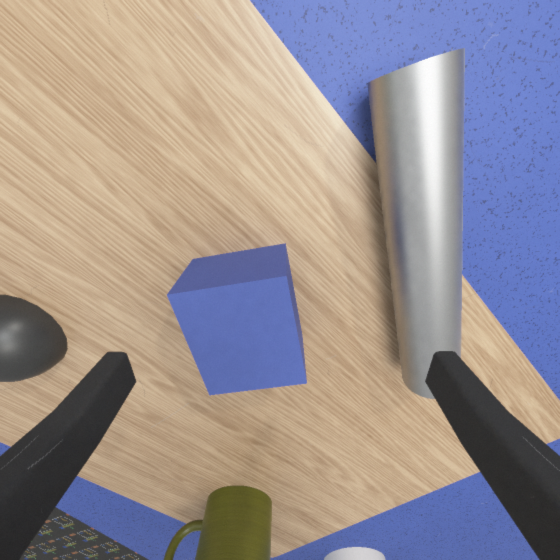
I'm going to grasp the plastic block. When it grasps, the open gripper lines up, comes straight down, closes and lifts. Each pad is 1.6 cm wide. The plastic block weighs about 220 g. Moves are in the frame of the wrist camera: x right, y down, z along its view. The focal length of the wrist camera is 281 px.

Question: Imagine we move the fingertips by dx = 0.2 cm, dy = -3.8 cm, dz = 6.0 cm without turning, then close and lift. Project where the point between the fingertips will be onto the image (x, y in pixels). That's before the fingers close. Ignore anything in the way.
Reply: (282, 269)

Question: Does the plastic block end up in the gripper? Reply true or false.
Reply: false
